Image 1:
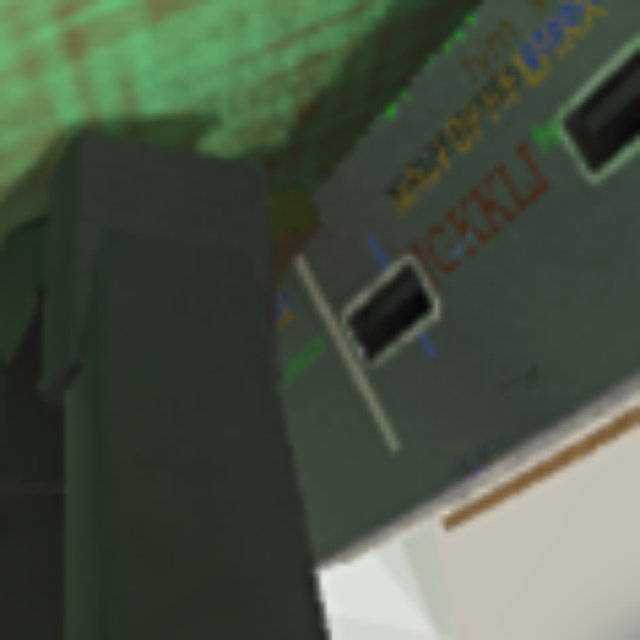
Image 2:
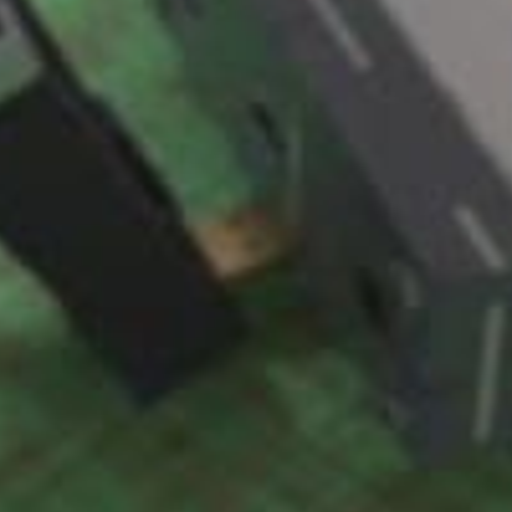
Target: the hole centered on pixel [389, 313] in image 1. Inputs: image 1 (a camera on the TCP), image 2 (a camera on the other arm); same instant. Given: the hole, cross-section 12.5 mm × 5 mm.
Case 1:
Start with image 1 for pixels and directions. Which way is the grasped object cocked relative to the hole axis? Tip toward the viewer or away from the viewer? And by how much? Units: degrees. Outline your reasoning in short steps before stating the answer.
Tip at [291, 236]
20 mm back along its center line: [107, 276]
If it were straight, that would be at [118, 288]
The difference has a component of 7.0 px away from the viewer
At about 5.16 px/mm, that's 7.0 / 5.16 = 1.4 mm
Its rear end leans asin(1.4 / 20) = 4° that way, so its tip points toward the viewer
Final answer: Toward, 4°
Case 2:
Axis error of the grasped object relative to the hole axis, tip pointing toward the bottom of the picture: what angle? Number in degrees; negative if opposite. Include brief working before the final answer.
Tip at [291, 236]
20 mm back along its center line: [107, 276]
If it were straight, that would be at [118, 288]
The difference has a component of 15.0 px toward the top of the picture
At about 11.03 px/mm, that's 15.0 / 11.03 = 1.4 mm
Its rear end leans asin(1.4 / 20) = 4° that way, so its tip points toward the bottom of the picture
Final answer: 4
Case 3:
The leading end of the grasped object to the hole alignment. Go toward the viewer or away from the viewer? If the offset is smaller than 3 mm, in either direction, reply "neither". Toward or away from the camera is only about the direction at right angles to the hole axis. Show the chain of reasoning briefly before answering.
Image 1: tip at [291, 236], hole at [389, 313]
Image 2: tip at [282, 233], hole at [270, 132]
Let g be the gap along the axis, d the offset away from image 1's camera, and s the offset downward in image 1
s ≈ -9.8 mm
In image 1 it looks 6.4 mm out along the axis: 0.78 g + 0.63 d + 0.03 s = 6.4
In image 2 it looks 1.4 mm out along the axis: 0.96 g - 0.16 d - 0.25 s = 1.4
Solving: g = 0.6 mm, d = 9.9 mm
Final answer: Toward
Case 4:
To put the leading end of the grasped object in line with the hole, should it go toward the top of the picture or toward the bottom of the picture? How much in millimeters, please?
Down, 9.8 mm
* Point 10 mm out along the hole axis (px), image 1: [305, 343]
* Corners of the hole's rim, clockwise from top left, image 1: [344, 318], [410, 258], [437, 308], [368, 364]
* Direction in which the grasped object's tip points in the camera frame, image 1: [0.90, -0.20, 0.38]
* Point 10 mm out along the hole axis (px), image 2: [200, 148]
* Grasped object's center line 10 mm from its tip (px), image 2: [214, 257]
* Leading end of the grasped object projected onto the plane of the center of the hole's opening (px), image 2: [286, 232]
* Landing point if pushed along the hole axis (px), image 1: [295, 235]
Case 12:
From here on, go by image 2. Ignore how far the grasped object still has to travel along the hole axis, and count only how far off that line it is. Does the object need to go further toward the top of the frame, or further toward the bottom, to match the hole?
Further toward the top
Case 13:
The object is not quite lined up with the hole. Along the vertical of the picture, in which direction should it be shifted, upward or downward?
Upward
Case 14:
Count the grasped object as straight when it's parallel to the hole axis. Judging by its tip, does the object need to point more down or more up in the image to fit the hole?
down
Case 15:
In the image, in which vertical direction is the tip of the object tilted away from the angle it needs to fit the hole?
Up
